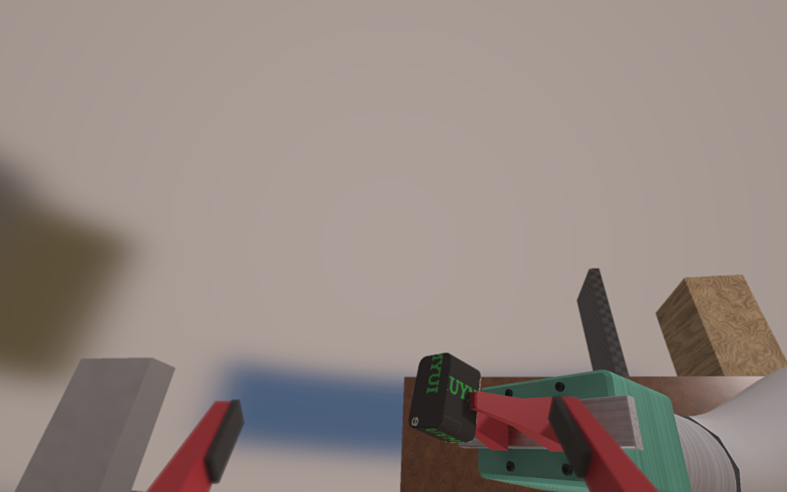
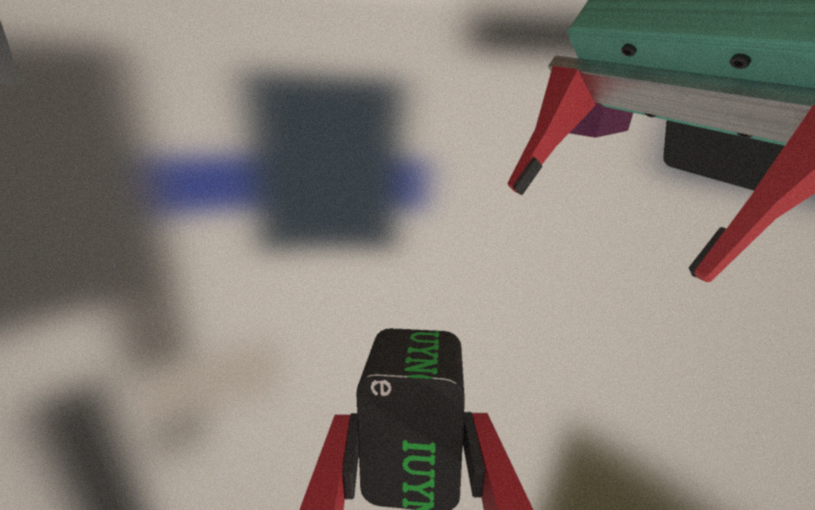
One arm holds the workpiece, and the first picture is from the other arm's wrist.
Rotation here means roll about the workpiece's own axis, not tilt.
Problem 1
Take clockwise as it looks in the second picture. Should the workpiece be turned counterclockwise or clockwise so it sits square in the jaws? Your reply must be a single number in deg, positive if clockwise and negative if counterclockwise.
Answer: 0
